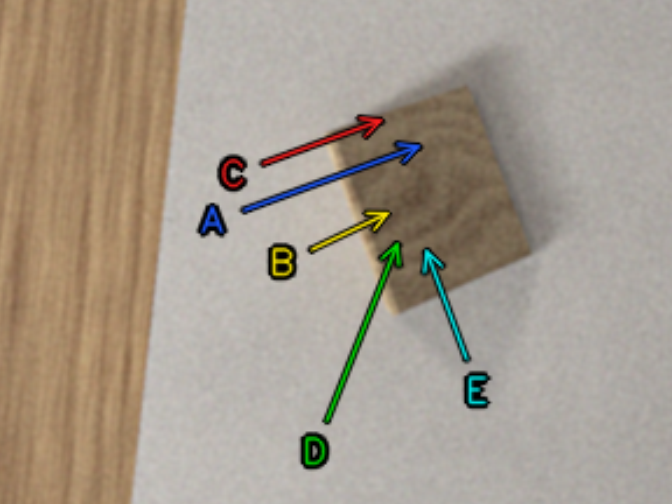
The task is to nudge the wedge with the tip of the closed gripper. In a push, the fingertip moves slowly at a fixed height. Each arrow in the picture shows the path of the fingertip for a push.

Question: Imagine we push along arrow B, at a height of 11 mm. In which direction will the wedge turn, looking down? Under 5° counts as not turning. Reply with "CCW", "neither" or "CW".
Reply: neither
